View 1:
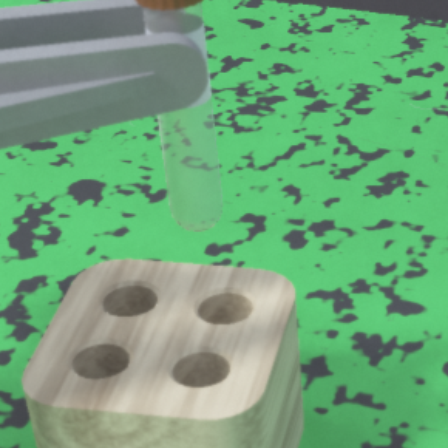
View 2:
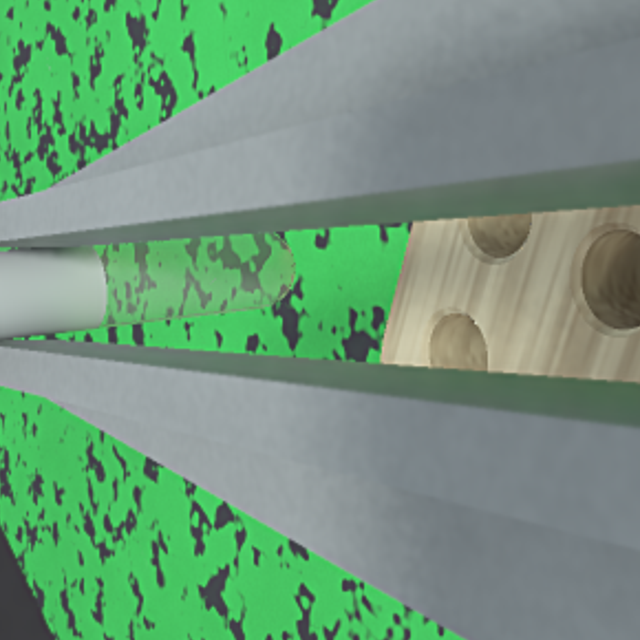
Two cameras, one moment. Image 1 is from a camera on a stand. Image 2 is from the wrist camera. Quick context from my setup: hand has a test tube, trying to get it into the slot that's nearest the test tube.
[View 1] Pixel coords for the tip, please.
[199, 227]
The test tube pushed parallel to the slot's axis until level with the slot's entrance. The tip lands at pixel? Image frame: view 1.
[213, 348]
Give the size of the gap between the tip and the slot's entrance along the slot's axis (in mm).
25.9 mm
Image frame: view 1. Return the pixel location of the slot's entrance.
[201, 366]
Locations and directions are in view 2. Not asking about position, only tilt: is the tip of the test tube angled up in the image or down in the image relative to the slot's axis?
up
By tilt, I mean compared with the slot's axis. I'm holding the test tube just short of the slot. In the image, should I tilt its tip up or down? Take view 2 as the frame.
Down
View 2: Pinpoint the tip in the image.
[287, 264]
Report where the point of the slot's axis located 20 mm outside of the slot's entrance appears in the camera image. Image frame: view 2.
[348, 219]
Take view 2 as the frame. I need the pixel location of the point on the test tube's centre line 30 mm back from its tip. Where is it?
[35, 291]
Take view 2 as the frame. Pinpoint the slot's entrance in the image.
[493, 213]
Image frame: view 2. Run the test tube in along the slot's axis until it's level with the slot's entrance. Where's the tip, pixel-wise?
[475, 254]
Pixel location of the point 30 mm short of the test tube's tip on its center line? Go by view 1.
[179, 61]
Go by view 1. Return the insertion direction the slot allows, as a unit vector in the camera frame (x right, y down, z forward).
[0.00, 0.77, 0.64]
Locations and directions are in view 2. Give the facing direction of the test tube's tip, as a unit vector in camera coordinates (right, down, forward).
[0.93, -0.10, 0.36]
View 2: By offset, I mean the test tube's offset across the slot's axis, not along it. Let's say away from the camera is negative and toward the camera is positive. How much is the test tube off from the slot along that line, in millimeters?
-3.1 mm
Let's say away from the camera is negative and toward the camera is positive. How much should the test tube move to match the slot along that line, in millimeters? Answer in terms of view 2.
+3.1 mm
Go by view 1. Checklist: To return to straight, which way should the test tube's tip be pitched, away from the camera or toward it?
The tip should be pitched 2° away from the camera.
